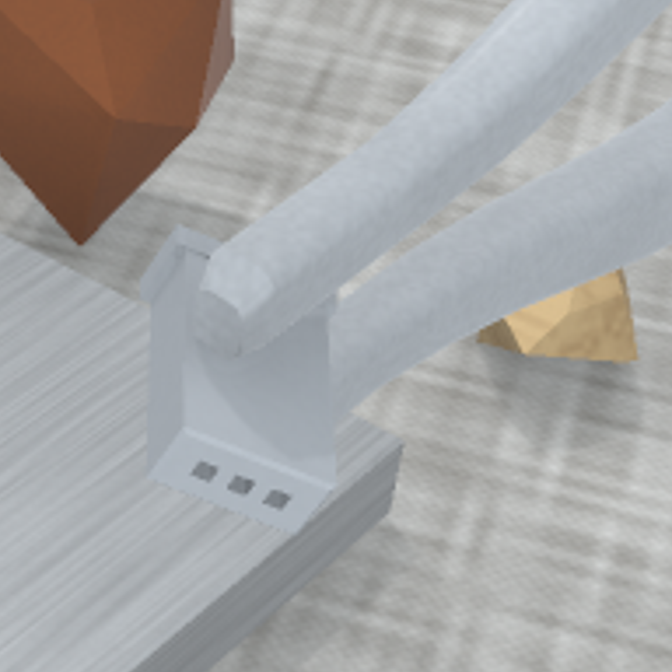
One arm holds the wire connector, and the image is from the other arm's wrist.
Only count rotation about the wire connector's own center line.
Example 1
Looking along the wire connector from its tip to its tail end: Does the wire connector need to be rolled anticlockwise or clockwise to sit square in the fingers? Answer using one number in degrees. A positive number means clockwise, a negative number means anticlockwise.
-21.9
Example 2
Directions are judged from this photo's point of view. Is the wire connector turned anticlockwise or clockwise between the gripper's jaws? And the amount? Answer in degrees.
21.9° clockwise
